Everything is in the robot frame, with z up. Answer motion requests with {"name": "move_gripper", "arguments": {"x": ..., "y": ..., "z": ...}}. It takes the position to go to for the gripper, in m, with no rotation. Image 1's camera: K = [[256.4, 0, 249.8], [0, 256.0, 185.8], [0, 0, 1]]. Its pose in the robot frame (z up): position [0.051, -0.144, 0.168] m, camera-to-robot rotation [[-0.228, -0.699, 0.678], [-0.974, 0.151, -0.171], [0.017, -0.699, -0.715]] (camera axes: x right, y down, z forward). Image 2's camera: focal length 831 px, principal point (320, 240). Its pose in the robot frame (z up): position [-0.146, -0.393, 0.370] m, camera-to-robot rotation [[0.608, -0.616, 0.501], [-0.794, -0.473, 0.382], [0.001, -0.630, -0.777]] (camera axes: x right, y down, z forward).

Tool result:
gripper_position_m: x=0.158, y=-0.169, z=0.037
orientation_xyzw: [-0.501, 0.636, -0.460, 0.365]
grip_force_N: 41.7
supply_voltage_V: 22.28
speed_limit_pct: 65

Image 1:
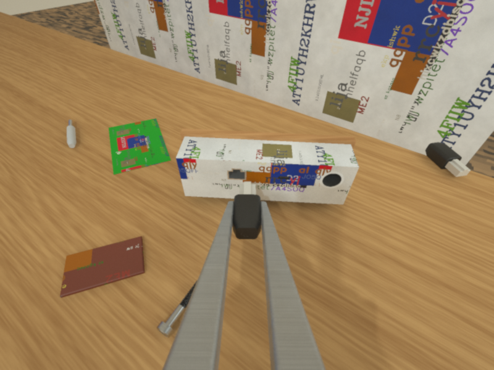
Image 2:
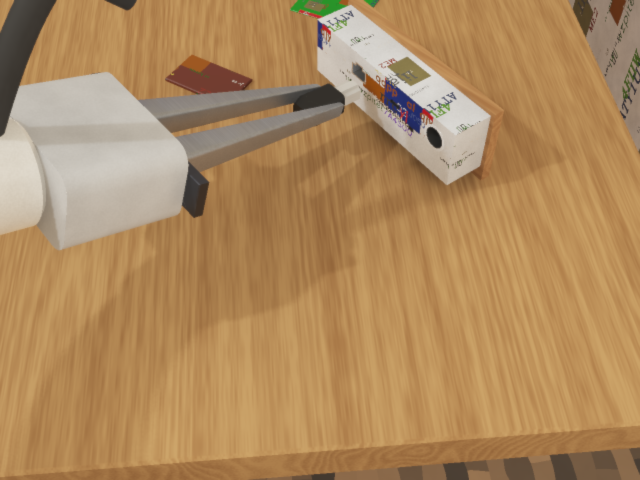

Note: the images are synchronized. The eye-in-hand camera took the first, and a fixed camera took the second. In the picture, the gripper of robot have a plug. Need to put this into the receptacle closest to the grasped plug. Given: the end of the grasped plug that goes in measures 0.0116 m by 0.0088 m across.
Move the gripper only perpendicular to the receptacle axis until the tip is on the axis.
{"name": "move_gripper", "arguments": {"x": 0.160, "y": -0.161, "z": 0.039}}
